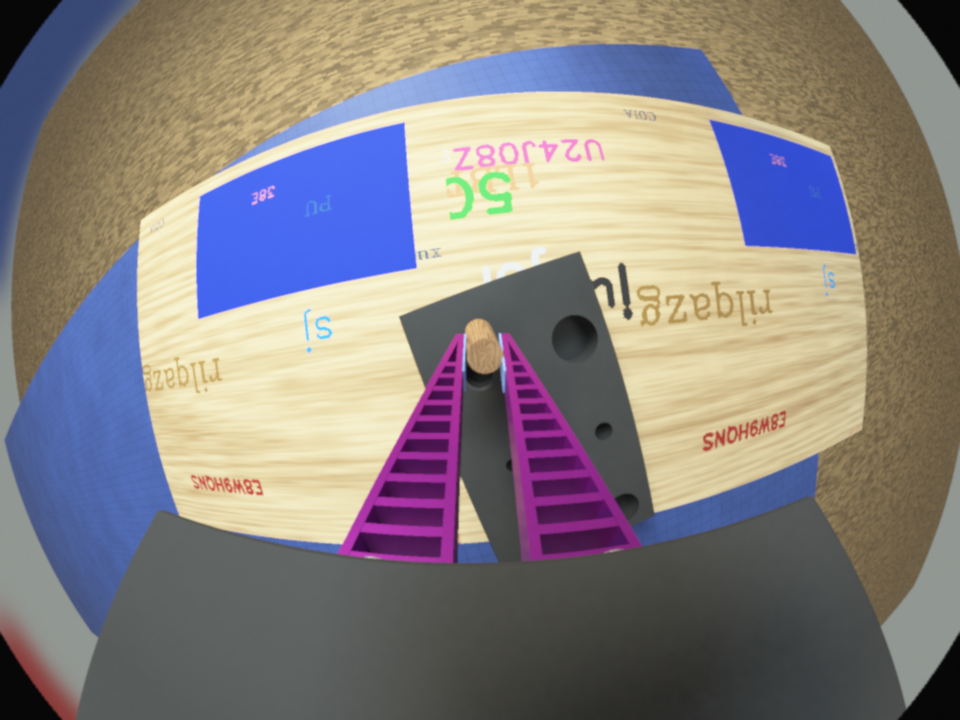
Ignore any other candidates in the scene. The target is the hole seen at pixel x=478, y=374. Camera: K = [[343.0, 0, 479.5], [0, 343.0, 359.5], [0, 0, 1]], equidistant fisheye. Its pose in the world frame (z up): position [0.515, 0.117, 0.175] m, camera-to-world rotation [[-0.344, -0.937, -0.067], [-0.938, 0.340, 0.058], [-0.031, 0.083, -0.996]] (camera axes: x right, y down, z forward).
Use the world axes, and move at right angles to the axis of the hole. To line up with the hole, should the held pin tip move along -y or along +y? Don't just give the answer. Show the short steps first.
Move right ≈ -0.1 mm, along [-0.34, -0.94, 0.00]
Move down in the image ≈ 18.8 mm, along [-0.94, 0.34, 0.00]
y: -0.1 × -0.94 + 18.8 × 0.34 = 6.5 mm
So: +y
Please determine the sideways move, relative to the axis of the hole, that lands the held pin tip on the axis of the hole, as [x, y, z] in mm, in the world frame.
[-17.6, 6.6, 0.0]
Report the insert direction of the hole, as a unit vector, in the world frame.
[0.00, 0.00, -1.00]
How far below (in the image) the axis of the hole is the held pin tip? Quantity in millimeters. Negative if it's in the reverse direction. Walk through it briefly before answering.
Tip at (478, 332), hole at (478, 374)
Gap along the axis ≈ 4.7 mm
Pushed straight in, it lands at (479, 332)
Its miss has a component of 41.5 px up in the image
Scale that way ≈ 2.21 px/mm
Offset = 41.5 / 2.21 = 18.8 mm
So: -18.8
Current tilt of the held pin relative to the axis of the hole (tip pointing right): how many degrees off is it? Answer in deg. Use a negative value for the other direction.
-5
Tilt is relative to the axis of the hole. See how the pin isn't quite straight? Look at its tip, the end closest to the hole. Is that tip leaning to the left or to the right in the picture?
Left
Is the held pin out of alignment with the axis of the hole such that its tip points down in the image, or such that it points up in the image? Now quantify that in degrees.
up, 12°
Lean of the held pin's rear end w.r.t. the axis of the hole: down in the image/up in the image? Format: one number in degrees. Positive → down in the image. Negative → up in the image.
12
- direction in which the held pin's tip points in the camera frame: [-0.06, -0.28, 0.96]
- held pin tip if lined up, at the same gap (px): (478, 375)
